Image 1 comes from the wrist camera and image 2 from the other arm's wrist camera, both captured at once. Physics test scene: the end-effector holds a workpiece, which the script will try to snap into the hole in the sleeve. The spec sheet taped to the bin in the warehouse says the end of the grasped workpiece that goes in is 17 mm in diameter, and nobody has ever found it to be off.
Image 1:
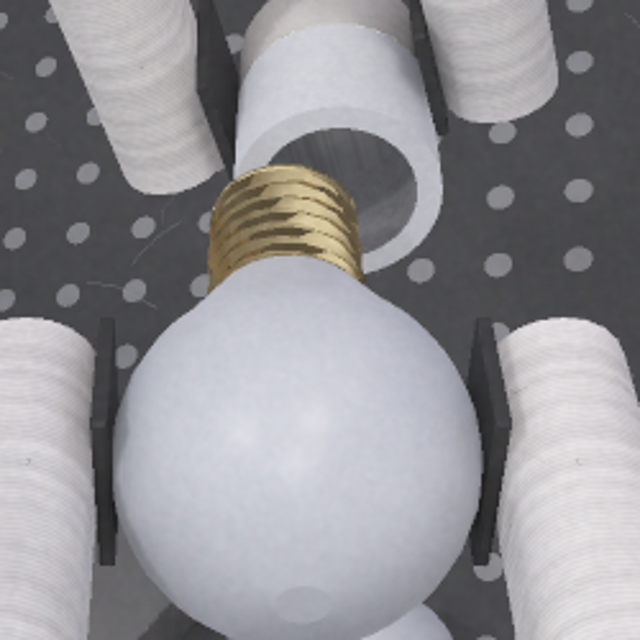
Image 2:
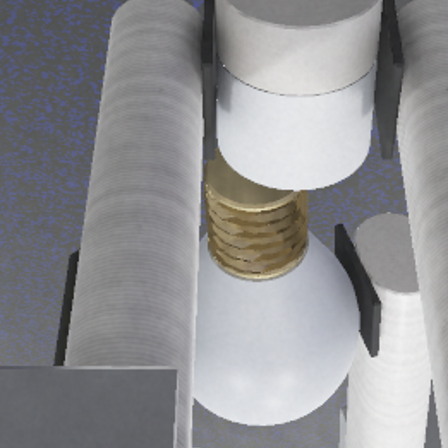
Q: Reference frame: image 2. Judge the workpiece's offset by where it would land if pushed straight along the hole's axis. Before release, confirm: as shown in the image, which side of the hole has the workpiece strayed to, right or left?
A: Left
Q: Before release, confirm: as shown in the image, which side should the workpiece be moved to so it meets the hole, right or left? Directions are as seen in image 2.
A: Right
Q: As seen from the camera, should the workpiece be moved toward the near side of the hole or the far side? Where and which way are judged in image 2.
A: far
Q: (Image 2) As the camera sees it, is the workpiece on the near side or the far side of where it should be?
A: the near side
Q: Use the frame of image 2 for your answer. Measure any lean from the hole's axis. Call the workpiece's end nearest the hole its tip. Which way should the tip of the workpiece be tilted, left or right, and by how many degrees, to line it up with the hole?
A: Right, 2 degrees
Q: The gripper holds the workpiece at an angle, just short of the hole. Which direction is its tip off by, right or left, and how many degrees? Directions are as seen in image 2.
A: Left, 2 degrees
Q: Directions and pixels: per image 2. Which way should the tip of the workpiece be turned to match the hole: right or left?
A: Right
